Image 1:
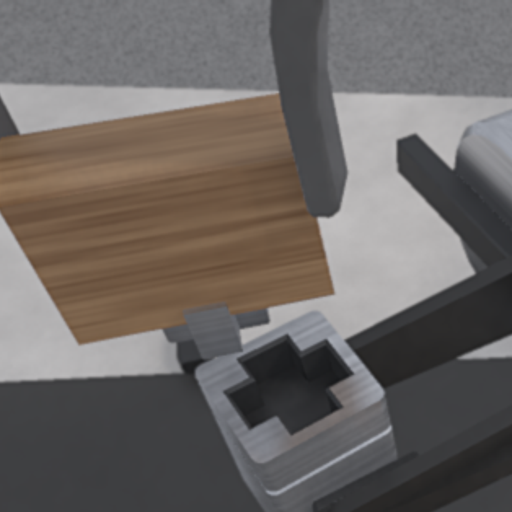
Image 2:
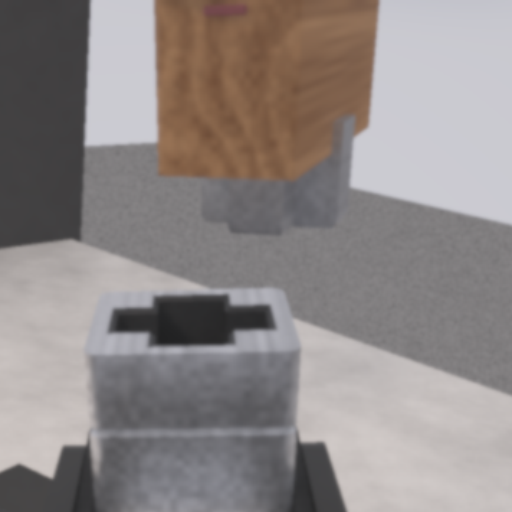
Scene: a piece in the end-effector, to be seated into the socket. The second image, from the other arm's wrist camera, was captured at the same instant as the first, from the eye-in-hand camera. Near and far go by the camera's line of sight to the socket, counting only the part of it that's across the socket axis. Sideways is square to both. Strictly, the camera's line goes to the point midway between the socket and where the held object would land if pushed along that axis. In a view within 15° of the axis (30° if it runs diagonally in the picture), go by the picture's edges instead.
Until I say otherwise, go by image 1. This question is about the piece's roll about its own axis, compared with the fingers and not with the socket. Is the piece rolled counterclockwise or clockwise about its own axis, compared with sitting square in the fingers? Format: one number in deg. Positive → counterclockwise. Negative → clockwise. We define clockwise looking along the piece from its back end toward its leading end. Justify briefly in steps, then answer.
Across its leading end, its midline runs from (170, 329) to (266, 310)
Square in the fingers, that would run from (171, 318) to (266, 321)
So it's rolled about 18° counterclockwise
So: 18

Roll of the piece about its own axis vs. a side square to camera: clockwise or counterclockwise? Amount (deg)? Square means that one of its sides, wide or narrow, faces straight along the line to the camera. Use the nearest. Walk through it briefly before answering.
Across its leading end, its midline runs from (170, 329) to (266, 310)
Square to the camera, that would run from (171, 335) to (264, 304)
So it's rolled about 10° clockwise
So: clockwise, 10°

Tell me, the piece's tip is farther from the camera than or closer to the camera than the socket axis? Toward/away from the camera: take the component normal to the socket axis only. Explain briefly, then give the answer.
Image 1: leading end at (219, 320), socket at (289, 382)
Image 2: leading end at (274, 219), socket at (191, 318)
Let g be the gap along the axis, d the offset away from image 1's camera, and s the offset to the right in image 1
s ≈ -6.6 mm
In image 1 it looks 12.0 mm out along the axis: 0.63 g + 0.77 d + 0.02 s = 12.0
In image 2 it looks 10.4 mm out along the axis: 0.95 g - 0.06 d - 0.3 s = 10.4
Solving: g = 9.4 mm, d = 8.1 mm
So: farther

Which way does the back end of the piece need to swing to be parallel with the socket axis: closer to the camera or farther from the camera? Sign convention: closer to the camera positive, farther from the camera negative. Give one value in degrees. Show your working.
Leading end at (219, 320)
30 mm back along its center line: (156, 164)
If it were straight, that would be at (156, 164)
The difference has a component of 0.0 px closer to the camera
At about 5.2 px/mm, that's 0.0 / 5.2 = 0.0 mm
Its back end leans asin(0.0 / 30) = 0° that way
So: 0

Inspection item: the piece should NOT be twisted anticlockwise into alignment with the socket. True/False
False

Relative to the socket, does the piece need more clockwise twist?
No.

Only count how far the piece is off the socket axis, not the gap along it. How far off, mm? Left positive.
6.6 mm

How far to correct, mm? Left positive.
-6.6 mm
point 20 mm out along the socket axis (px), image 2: (189, 123)
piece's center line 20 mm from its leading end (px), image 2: (282, 10)
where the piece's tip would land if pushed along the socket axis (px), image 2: (271, 303)
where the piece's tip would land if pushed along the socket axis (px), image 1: (234, 359)
